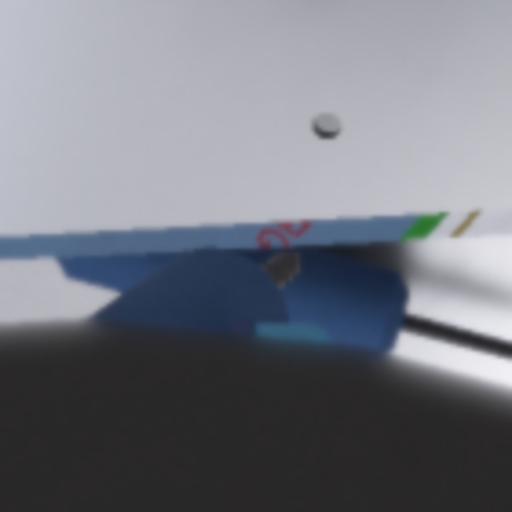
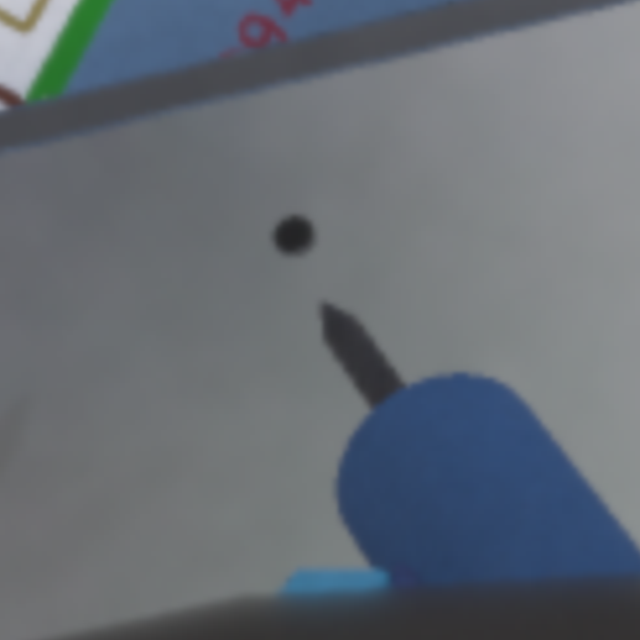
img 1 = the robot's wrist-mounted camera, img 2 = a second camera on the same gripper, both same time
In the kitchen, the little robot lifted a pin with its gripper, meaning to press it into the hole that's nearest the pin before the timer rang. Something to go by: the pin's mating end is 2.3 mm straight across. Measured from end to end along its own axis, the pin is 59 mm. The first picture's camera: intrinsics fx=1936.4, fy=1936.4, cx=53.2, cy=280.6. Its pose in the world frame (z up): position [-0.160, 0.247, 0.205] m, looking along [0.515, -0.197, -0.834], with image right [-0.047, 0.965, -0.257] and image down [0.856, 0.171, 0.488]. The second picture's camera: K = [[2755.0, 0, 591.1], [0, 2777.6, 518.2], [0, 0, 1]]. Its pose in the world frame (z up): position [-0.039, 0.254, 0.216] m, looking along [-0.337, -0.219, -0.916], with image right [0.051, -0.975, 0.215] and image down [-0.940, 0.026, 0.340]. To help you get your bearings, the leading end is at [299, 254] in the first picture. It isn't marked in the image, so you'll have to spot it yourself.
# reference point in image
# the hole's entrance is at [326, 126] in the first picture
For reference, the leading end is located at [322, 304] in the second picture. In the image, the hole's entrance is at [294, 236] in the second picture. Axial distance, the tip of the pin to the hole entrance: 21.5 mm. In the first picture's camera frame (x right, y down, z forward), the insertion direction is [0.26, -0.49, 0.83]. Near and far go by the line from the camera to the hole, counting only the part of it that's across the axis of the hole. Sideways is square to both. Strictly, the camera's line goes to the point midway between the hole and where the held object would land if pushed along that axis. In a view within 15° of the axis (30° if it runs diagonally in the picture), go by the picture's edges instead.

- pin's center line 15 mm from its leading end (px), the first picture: [236, 305]
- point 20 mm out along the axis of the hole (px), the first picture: [293, 228]
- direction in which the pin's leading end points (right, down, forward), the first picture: [0.43, -0.27, 0.86]
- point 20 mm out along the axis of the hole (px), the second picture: [335, 323]
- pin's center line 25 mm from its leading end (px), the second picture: [482, 530]
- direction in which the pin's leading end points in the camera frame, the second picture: [-0.39, -0.51, 0.77]
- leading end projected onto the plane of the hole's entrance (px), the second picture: [280, 212]
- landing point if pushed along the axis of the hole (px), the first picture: [334, 143]

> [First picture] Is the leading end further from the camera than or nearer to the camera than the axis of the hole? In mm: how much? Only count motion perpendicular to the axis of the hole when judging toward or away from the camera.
further, 1.4 mm

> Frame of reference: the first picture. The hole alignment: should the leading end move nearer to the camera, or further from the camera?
nearer

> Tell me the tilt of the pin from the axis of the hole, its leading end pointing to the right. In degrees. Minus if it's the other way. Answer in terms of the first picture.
13

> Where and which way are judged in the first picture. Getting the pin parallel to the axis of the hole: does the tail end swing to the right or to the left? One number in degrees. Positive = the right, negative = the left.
13

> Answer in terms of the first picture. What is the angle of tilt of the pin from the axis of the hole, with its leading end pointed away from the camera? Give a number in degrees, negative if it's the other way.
10
